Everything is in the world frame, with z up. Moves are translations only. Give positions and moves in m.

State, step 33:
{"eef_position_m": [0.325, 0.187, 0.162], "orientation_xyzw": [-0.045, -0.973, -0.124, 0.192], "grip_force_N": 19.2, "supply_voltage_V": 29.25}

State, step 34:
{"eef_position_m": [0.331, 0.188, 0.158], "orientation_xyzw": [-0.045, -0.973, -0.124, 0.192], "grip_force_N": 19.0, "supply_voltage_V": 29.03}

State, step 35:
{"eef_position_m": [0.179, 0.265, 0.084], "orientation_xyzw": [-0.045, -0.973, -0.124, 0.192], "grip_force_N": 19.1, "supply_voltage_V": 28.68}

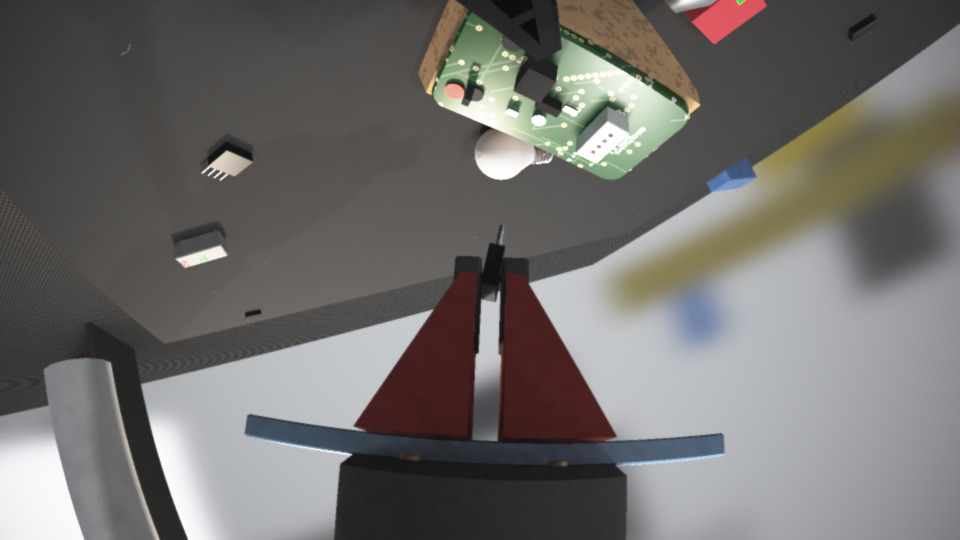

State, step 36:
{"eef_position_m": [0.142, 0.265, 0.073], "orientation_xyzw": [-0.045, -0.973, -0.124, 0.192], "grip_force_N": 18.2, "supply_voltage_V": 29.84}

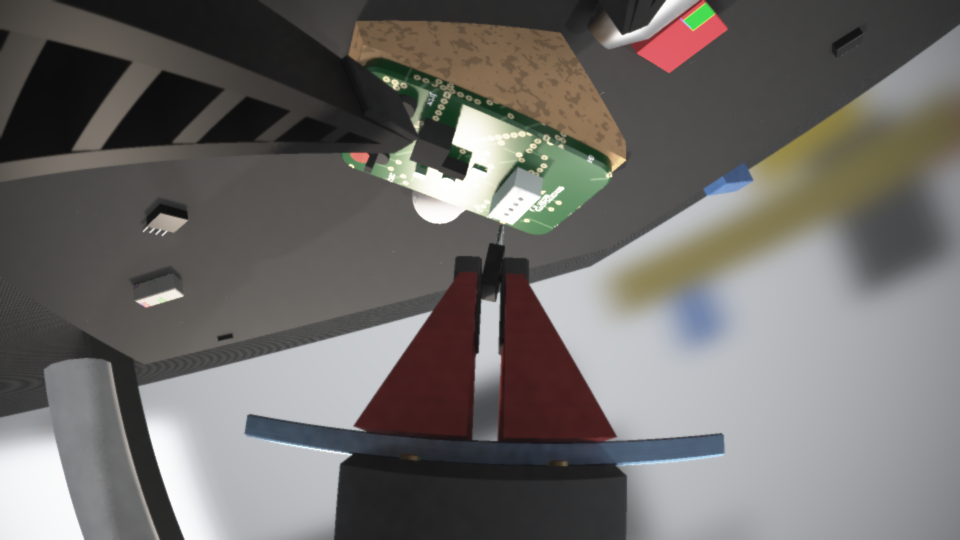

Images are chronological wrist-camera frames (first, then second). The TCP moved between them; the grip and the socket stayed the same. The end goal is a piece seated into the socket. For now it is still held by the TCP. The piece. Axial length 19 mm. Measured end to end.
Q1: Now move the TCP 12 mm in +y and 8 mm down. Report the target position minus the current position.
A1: [0.000, 0.012, -0.008]
